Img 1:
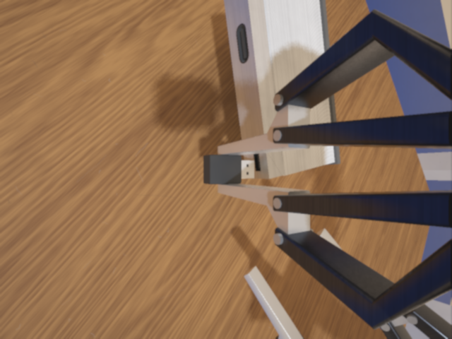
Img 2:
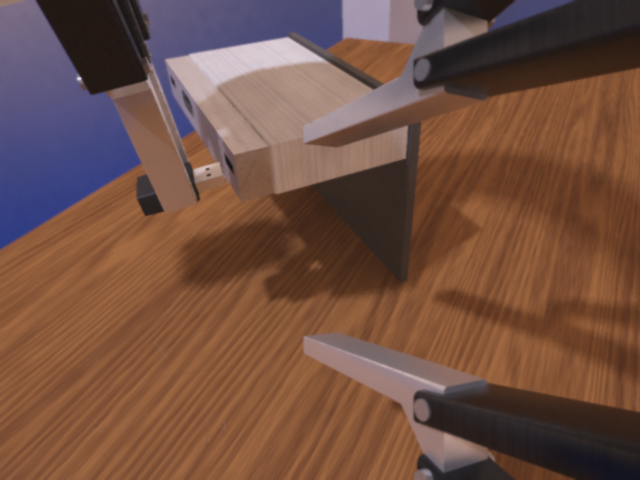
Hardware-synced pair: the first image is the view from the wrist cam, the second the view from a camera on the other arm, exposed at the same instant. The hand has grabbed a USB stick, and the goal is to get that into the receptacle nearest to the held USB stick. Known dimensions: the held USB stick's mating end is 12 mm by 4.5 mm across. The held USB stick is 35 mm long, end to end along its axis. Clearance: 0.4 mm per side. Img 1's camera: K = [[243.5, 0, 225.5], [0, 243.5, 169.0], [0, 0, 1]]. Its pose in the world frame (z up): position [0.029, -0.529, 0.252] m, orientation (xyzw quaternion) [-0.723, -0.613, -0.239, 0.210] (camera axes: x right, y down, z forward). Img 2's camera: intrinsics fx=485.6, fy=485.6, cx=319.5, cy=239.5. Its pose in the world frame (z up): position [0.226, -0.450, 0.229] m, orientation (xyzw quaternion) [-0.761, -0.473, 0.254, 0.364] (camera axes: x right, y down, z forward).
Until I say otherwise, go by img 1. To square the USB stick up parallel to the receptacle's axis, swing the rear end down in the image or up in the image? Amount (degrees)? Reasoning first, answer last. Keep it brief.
Tip at (252, 169)
30 mm back along its center line: (213, 169)
If it were straight, that would be at (217, 177)
The difference has a component of 8.5 px up in the image
At about 1.63 px/mm, that's 8.5 / 1.63 = 5.2 mm
Its rear end leans asin(5.2 / 30) = 10° that way, so its tip points down in the image
=> 10 deg down

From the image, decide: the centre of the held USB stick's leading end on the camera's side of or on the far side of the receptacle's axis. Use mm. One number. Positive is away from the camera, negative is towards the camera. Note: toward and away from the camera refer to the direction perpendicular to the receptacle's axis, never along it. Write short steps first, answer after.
Img 1: tip at (252, 169), receptacle at (257, 162)
Img 2: tip at (223, 172), receptacle at (229, 163)
Let g be the gap along the axis, d the offset away from img 1's camera, and s the offset downward in img 1
s ≈ 4.3 mm
In img 1 it looks 3.9 mm out along the axis: 0.72 g + 0.7 d - 0.01 s = 3.9
In img 2 it looks 2.9 mm across the axis (down is positive): 0.93 d + 0.36 s = 2.9
Solving: g = 4.1 mm, d = 1.5 mm
=> 1.5

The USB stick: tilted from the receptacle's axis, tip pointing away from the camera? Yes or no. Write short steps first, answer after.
If it were straight, the USB stick would be seen about 47° from end-on
It's seen about 54° from end-on
Its rear end leans 54 - 47 = 7° away from the camera, so its tip points towards the camera
=> no

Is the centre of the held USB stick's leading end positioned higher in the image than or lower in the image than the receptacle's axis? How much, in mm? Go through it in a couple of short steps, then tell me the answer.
Tip at (252, 169), receptacle at (257, 162)
Gap along the axis ≈ 4.1 mm
Pushed straight in, it lands at (256, 168)
Its miss has a component of 6.2 px down in the image
Scale that way ≈ 1.45 px/mm
Offset = 6.2 / 1.45 = 4.3 mm
=> 4.3 mm lower
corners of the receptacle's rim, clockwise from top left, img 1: (253, 153), (258, 152), (260, 171), (255, 171)
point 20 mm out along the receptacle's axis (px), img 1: (234, 166)
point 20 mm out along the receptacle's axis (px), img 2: (182, 175)
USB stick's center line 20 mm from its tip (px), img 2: (176, 186)
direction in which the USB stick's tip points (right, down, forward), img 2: [0.95, -0.30, 0.11]
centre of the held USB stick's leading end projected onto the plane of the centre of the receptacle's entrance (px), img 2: (232, 170)
